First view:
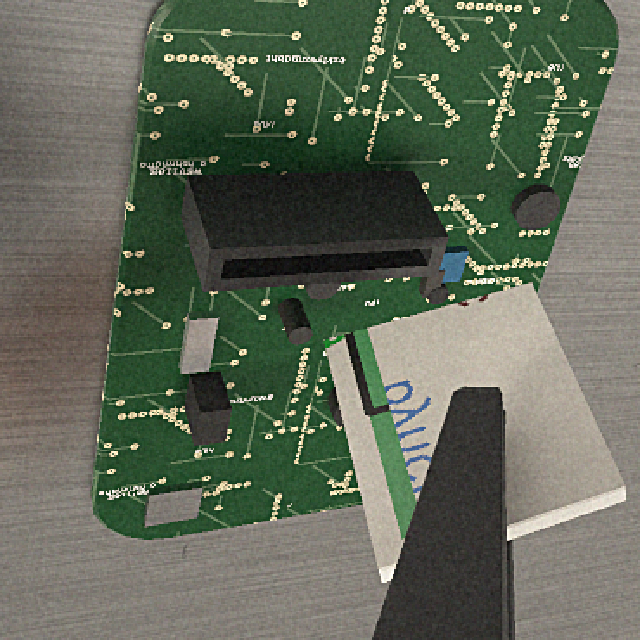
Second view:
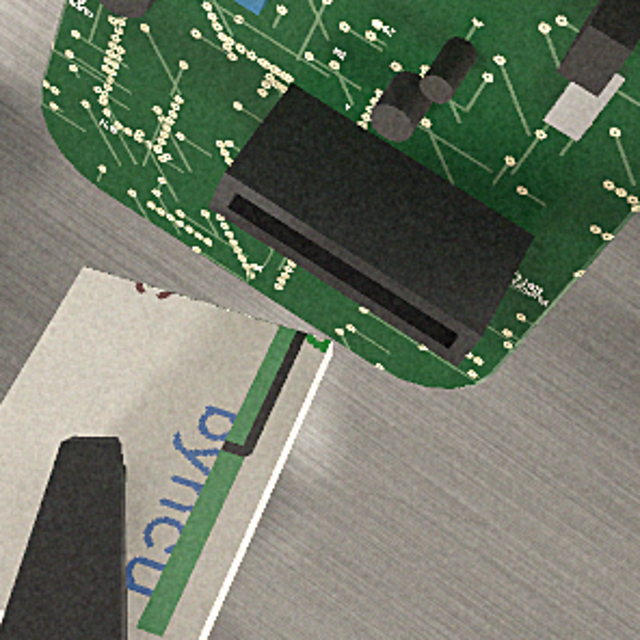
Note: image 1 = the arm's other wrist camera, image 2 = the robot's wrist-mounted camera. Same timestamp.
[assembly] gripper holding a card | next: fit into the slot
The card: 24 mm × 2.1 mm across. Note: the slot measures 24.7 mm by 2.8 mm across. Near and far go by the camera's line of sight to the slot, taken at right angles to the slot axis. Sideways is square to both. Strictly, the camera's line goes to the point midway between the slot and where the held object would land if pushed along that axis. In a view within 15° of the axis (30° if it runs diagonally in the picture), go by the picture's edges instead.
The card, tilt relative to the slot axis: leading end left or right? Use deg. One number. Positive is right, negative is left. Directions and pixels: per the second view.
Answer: -6
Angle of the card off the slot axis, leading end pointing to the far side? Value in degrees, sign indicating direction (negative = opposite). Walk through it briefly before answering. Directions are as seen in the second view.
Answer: Leading end at [206, 308]
10 mm back along its center line: [159, 398]
If it were straight, that would be at [149, 390]
The difference has a component of 1.9 px to the far side
At about 5.82 px/mm, that's 1.9 / 5.82 = 0.3 mm
Its back end leans asin(0.3 / 10) = 2° that way, so its leading end points to the near side
Answer: -2
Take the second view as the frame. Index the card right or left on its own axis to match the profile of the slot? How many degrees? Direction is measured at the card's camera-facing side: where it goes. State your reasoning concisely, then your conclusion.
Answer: Across its leading end, its midline runs from [85, 272] to [332, 346]
Matched to the slot, that would run from [86, 246] to [325, 370]
So it's rolled about 20° left
Answer: 20 degrees right
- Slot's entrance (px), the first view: [331, 263]
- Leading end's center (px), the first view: [431, 316]
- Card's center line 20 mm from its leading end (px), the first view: [475, 442]
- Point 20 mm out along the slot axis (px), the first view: [381, 383]
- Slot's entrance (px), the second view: [342, 270]
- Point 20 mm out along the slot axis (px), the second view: [240, 431]
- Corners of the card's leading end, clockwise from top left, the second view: [84, 265], [332, 339], [332, 353], [87, 278]
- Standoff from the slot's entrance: 11.1 mm
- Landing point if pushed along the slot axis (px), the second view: [264, 225]
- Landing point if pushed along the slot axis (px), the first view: [401, 254]
